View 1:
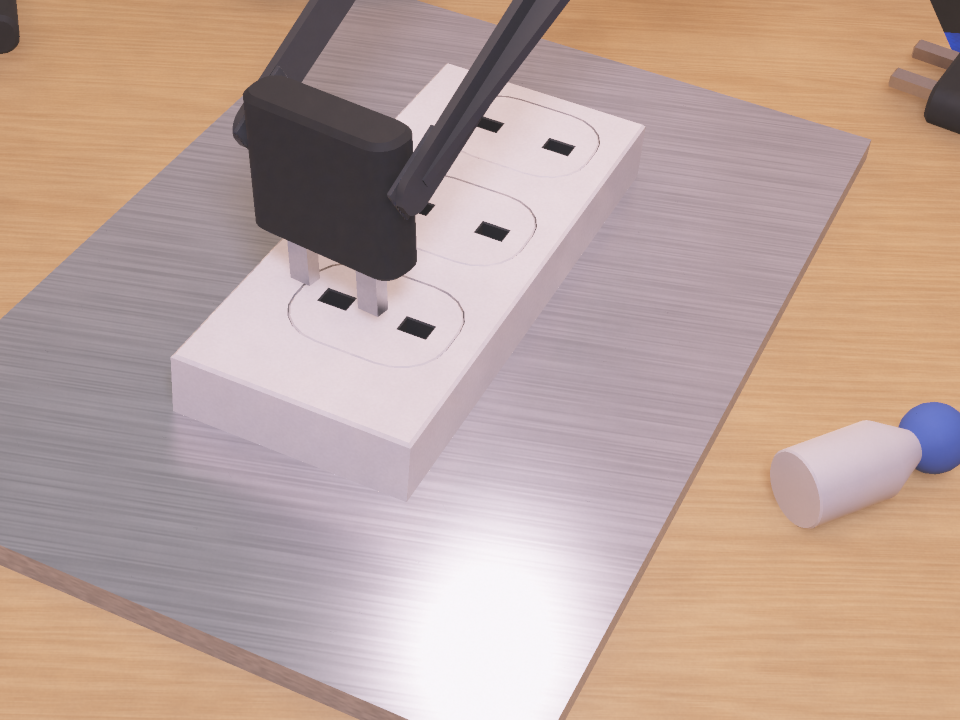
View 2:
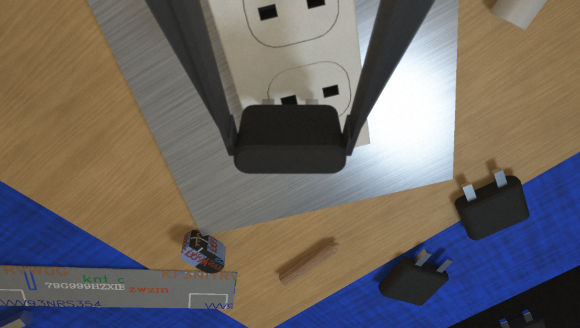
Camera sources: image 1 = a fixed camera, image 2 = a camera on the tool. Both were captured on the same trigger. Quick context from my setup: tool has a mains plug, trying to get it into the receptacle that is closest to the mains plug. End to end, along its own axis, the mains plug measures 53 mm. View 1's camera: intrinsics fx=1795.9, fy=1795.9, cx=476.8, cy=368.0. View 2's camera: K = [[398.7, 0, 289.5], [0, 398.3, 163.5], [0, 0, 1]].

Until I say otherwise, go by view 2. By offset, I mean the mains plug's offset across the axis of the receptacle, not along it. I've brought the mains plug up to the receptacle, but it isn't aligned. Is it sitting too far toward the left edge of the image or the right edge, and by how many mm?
The left edge, 10.6 mm
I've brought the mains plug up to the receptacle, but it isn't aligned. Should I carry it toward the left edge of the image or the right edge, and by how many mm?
The right edge, 10.6 mm
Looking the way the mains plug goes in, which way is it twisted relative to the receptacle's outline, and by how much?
Clockwise, 12°
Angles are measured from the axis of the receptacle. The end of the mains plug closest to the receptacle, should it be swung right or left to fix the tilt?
It should be swung left.
